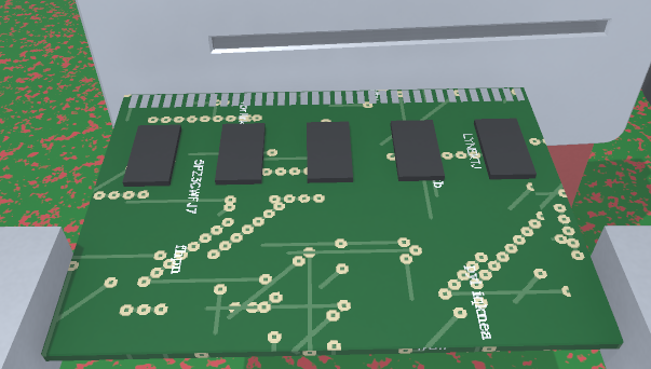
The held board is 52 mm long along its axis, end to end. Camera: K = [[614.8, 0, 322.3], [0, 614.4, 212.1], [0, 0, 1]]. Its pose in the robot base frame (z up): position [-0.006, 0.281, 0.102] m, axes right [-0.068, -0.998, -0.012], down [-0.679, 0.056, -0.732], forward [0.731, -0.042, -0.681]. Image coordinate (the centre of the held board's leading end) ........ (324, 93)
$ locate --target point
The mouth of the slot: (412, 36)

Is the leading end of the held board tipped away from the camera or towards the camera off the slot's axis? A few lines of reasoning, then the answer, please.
If it were straight, the held board would be seen about 32° from end-on
It's seen about 37° from end-on
Its tail end leans 37 - 32 = 5° away from the camera, so its leading end points towards the camera
=> Towards
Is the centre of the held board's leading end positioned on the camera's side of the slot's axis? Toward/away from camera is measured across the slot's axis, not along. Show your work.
Leading end at (324, 93), slot at (412, 36)
Gap along the axis ≈ 6.6 mm
Pushed straight in, it lands at (322, 74)
Its miss has a component of 13.5 px away from the camera
Scale that way ≈ 4.84 px/mm
Offset = 13.5 / 4.84 = 2.8 mm
=> No
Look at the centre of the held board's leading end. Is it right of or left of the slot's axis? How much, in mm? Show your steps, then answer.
Leading end at (324, 93), slot at (412, 36)
Gap along the axis ≈ 6.6 mm
Pushed straight in, it lands at (322, 74)
Its miss has a component of 97.0 px left
Scale that way ≈ 5.48 px/mm
Offset = 97.0 / 5.48 = 17.7 mm
=> 17.7 mm left
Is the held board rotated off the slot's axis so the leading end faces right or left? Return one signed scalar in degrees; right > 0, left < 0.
4
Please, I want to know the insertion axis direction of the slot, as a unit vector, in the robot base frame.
[1.00, 0.00, 0.00]
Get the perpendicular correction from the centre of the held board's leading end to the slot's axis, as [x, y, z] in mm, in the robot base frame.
[0.0, -16.5, 7.1]
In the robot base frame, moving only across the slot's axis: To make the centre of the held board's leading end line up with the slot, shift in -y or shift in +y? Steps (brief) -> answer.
Move right ≈ 17.7 mm, along [0.00, -0.97, 0.25]
Move away from the camera ≈ -2.8 mm, along [0.00, -0.25, -0.97]
y: 17.7 × -0.97 + -2.8 × -0.25 = -16.5 mm
=> -y
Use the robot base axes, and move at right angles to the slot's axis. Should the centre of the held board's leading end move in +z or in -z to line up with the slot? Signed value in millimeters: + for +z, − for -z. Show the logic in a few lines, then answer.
Move right ≈ 17.7 mm, along [0.00, -0.97, 0.25]
Move away from the camera ≈ -2.8 mm, along [0.00, -0.25, -0.97]
z: 17.7 × 0.25 + -2.8 × -0.97 = 7.1 mm
=> 7.1
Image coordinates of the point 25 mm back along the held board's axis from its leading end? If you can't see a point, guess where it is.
(327, 194)
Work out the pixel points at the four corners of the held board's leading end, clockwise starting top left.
(132, 93), (515, 86), (513, 94), (134, 101)
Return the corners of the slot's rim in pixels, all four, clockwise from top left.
(215, 38), (605, 21), (601, 33), (217, 50)
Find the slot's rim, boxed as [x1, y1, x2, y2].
[215, 21, 605, 50]
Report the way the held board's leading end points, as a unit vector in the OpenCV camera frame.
[-0.02, -0.74, 0.67]
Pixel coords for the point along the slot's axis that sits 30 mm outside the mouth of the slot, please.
(448, 132)
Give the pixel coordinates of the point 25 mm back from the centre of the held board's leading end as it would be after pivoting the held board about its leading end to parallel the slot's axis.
(336, 183)
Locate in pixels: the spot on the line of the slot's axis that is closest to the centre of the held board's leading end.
(419, 54)
